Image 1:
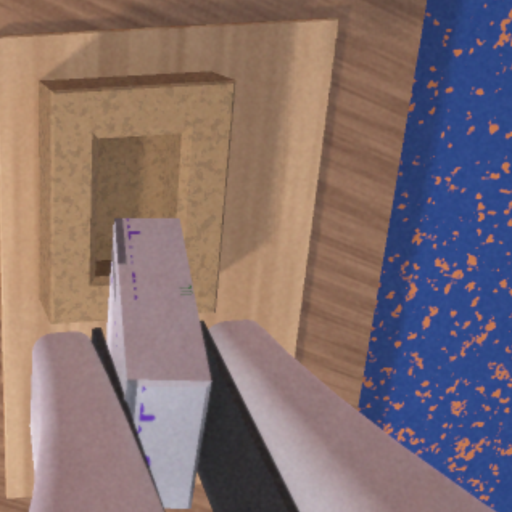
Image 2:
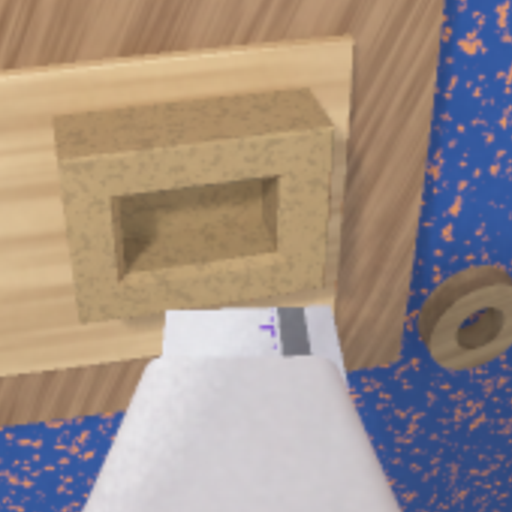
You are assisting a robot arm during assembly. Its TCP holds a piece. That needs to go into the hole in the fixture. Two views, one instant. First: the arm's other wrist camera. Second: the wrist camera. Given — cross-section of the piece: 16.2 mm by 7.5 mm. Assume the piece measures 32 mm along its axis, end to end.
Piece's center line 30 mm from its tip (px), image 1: (159, 436)
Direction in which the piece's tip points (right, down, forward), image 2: [-0.02, -0.32, 0.95]
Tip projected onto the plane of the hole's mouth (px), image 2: (194, 189)

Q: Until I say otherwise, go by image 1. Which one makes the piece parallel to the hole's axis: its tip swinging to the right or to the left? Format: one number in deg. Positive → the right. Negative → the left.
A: -9

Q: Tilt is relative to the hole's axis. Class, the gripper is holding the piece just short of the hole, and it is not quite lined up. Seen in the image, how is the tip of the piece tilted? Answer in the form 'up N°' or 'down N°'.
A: up 13°

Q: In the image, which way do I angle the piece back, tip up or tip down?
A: Tip down

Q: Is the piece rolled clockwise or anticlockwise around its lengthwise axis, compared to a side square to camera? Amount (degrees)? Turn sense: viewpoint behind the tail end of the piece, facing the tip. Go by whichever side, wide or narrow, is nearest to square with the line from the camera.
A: Clockwise, 10°
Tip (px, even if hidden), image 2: (249, 337)
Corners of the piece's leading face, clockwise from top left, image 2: (171, 312), (325, 307), (324, 361), (175, 366)
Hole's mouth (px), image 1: (139, 209)
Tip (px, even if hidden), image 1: (141, 276)
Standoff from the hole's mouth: 28.1 mm
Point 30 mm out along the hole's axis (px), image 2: (261, 395)
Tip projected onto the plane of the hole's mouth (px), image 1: (94, 217)
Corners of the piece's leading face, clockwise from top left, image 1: (117, 219), (175, 219), (162, 328), (110, 328)

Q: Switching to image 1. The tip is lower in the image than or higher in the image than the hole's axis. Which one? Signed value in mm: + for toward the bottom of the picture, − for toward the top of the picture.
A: +1.1

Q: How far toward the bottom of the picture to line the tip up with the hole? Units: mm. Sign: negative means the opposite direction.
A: -1.1
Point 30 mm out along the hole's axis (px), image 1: (200, 271)
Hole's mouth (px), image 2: (202, 231)

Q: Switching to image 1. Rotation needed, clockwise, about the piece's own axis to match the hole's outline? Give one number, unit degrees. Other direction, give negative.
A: 0
